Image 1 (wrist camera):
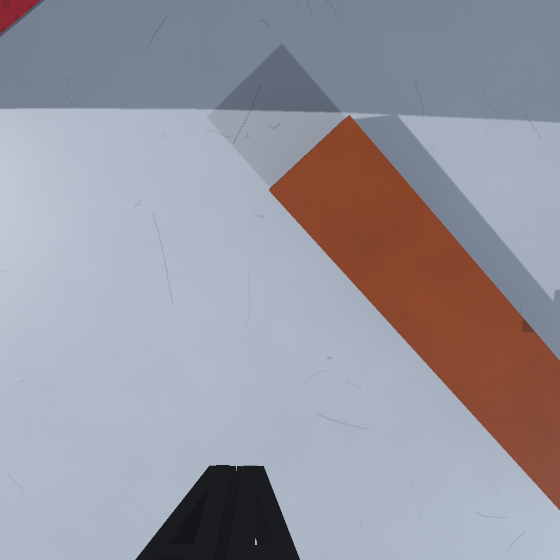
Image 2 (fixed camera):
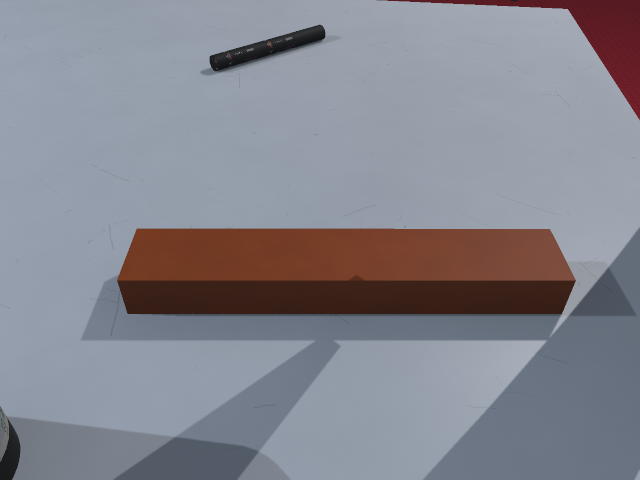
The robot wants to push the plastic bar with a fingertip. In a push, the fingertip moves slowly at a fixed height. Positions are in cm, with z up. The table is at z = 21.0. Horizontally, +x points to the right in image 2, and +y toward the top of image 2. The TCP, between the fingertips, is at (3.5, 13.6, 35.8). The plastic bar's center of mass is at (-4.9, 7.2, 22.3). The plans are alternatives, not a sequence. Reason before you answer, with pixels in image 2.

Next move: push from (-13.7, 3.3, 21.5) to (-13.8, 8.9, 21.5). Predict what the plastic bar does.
Center of mass: (344, 270)
Path: (184, 330) to (200, 260)
Looking along the push, its line passes 8.8 cm left of the center of mass.
Pushing on the left turns it clockwise.
Answer: It slides, and turns clockwise by about 20° (seen from above).

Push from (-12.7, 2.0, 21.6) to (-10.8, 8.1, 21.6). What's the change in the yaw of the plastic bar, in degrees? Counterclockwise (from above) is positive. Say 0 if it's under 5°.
Center of mass: (344, 270)
Path: (198, 348) to (247, 268)
Looking along the push, its line passes 5.9 cm left of the center of mass.
Pushing on the left turns it clockwise.
Answer: -18

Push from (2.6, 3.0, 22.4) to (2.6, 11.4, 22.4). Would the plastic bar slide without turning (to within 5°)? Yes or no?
Center of mass: (344, 270)
Path: (489, 325) to (459, 226)
Looking along the push, its line passes 7.5 cm right of the center of mass.
Pushing on the right turns it counterclockwise.
Answer: No

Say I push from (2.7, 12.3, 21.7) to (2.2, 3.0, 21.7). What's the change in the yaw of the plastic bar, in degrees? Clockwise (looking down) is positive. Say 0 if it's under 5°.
Center of mass: (344, 270)
Path: (456, 225) to (478, 333)
Looking along the push, its line passes 7.3 cm left of the center of mass.
Pushing on the left turns it clockwise.
Answer: 30

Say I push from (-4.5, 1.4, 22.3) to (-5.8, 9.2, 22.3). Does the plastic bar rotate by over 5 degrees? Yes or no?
Center of mass: (344, 270)
Path: (356, 349) to (329, 247)
Looking along the push, its line passes 0.6 cm left of the center of mass.
Pushing on the left turns it clockwise.
Answer: Yes
